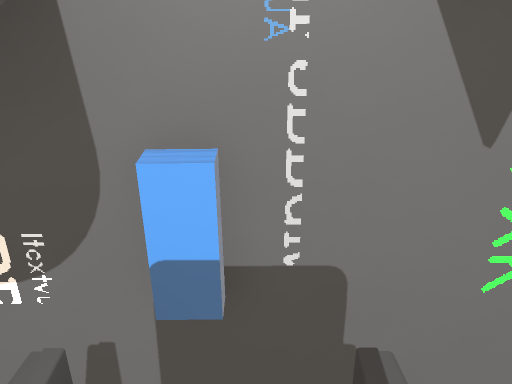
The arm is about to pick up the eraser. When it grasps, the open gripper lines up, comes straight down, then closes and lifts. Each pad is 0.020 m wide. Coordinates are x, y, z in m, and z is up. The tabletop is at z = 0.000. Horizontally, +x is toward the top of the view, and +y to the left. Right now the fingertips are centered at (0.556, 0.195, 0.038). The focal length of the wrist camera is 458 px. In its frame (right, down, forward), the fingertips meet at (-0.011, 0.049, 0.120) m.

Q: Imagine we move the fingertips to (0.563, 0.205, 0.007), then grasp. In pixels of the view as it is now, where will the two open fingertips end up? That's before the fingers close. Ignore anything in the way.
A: (72, 288) and (303, 287)

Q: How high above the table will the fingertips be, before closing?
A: 0.007 m

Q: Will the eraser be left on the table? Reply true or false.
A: false
